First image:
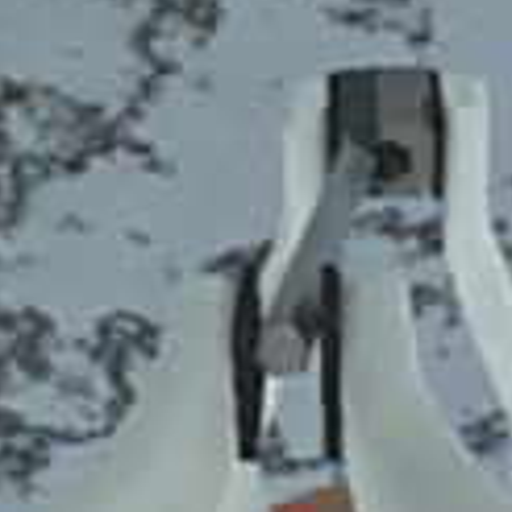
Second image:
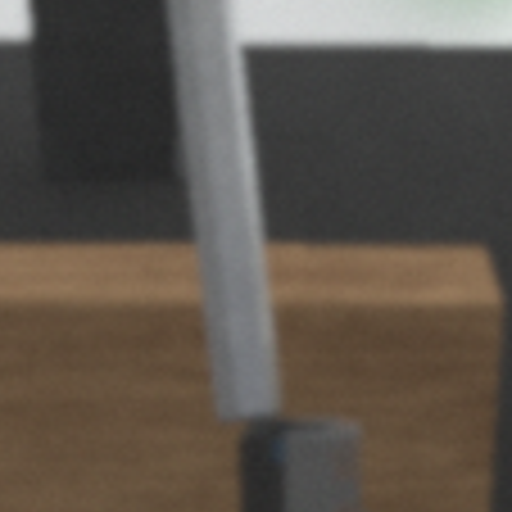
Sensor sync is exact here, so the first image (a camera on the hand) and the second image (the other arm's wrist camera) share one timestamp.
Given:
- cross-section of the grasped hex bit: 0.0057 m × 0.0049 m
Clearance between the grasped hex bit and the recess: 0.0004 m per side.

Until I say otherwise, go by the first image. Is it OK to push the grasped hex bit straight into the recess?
Not yet. Tilt the grasped hex bit's tail end 6 deg right and 6 deg away from the camera, pivoting on its tip. Twist it 15 deg counterclockwise, as seen from its tail end. Shift the grasped hex bit 0.4 cm right. Then slide it straight in.
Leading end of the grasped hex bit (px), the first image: (356, 162)
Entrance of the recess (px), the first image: (388, 162)
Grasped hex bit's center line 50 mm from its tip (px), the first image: (306, 288)
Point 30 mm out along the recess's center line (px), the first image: (397, 251)
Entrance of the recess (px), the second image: (301, 426)
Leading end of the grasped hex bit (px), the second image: (250, 419)
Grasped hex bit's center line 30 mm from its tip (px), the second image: (209, 68)
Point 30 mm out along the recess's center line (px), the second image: (299, 66)
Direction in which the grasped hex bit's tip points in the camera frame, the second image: [0.11, 0.99, 0.06]
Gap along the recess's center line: 0.1 cm
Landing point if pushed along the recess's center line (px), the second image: (250, 425)
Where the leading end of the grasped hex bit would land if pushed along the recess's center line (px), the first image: (356, 161)
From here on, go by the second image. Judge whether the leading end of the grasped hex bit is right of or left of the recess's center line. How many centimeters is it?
Left, 0.4 cm
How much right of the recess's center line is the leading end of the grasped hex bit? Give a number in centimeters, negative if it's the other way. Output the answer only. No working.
-0.4
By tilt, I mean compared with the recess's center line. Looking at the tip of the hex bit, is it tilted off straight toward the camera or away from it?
Toward
